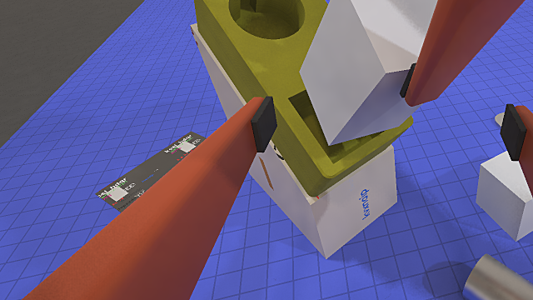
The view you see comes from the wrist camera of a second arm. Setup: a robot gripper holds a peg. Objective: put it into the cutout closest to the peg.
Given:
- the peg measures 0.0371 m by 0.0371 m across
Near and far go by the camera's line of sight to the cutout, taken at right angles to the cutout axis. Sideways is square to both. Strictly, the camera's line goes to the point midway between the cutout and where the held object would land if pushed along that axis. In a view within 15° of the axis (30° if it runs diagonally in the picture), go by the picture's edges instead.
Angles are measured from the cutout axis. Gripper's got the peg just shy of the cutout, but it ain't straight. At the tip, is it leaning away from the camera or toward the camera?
Toward
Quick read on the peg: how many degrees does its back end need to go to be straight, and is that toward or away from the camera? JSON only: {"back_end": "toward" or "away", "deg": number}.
{"back_end": "toward", "deg": 5}
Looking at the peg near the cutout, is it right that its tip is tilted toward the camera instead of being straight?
Yes
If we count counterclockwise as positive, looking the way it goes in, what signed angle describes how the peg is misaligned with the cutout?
-14°
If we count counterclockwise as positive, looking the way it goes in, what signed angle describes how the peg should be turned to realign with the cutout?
14°
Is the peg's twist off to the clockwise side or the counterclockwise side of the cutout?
clockwise
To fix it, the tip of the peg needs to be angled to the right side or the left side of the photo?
It needs to be angled to the right side.
